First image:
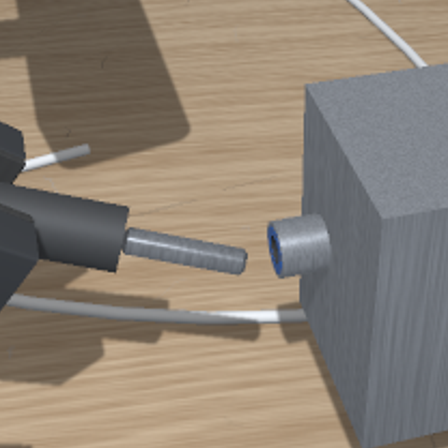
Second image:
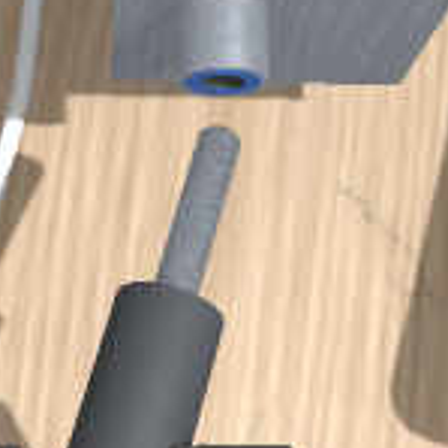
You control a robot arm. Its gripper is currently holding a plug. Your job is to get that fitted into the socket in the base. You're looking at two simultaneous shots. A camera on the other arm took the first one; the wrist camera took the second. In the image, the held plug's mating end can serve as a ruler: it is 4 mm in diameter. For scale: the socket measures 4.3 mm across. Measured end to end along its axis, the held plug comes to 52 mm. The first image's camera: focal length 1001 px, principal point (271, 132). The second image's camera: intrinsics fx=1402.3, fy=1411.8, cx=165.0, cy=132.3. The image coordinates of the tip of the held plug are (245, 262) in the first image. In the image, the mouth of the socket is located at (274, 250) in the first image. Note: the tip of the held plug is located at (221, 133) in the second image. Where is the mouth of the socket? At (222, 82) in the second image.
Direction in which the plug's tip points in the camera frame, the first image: [0.97, 0.20, 0.12]
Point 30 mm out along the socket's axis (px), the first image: (67, 287)

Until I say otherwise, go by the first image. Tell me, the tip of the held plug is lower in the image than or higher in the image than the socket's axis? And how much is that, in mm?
Lower, 1.0 mm

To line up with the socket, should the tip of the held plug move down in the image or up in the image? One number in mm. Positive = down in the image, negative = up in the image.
-1.0
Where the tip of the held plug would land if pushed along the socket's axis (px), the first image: (274, 257)
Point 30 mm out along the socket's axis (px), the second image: (225, 415)
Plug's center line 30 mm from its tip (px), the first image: (39, 224)

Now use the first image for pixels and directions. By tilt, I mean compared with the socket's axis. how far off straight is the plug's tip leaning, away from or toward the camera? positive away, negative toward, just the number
-3°

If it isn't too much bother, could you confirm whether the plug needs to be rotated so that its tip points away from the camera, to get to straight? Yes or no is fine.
Yes

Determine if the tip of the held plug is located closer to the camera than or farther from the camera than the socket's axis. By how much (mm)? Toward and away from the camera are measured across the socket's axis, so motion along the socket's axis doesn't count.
Farther, 1.0 mm
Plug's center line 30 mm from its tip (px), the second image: (131, 440)

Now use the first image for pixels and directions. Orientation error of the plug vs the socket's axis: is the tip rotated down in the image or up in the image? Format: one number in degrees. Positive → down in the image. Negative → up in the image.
21

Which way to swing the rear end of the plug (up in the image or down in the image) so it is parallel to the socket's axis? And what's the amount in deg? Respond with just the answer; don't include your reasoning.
Down, 21°
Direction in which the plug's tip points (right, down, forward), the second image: [0.27, -0.83, 0.49]
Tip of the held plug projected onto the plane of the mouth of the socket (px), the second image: (221, 87)
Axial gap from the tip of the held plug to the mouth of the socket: 4.5 mm

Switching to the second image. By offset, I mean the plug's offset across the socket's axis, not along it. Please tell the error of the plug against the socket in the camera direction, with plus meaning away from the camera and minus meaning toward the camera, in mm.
+1.4 mm
